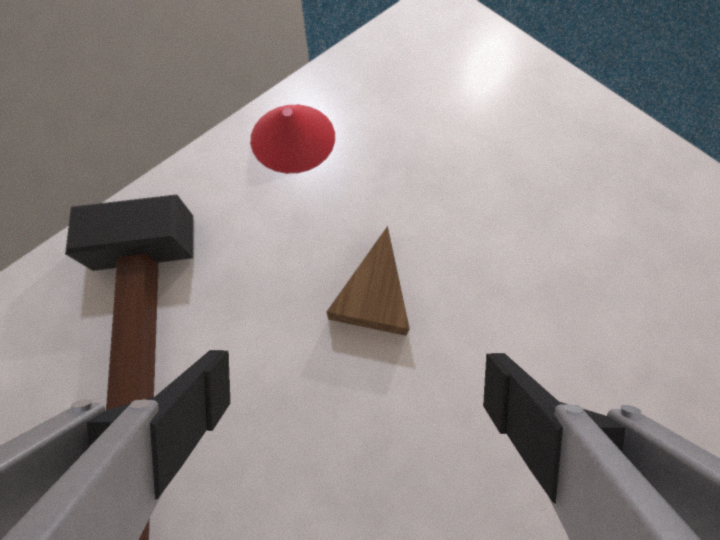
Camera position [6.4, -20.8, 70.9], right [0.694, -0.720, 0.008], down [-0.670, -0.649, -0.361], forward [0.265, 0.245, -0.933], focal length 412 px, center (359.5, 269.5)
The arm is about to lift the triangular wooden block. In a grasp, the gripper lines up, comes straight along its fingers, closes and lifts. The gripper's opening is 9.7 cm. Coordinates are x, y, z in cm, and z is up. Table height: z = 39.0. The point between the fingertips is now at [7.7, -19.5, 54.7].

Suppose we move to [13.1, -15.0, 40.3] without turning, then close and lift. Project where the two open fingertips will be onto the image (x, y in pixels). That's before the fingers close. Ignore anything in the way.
[300, 305] and [426, 307]

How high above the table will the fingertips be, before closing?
1.3 cm

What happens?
It's held firmly, and lifts cleanly.

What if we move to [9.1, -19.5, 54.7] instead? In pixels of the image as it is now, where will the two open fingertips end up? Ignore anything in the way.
[256, 351] and [505, 354]
